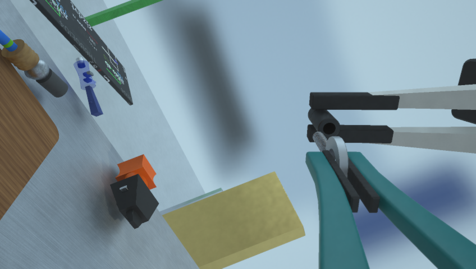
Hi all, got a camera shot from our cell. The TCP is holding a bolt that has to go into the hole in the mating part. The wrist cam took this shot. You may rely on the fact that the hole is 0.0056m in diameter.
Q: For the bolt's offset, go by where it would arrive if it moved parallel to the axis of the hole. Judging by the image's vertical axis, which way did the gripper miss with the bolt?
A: Down
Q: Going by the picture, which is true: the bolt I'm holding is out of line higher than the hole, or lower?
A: lower
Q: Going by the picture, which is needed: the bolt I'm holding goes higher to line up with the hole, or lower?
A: higher
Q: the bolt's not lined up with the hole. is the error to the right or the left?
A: to the left
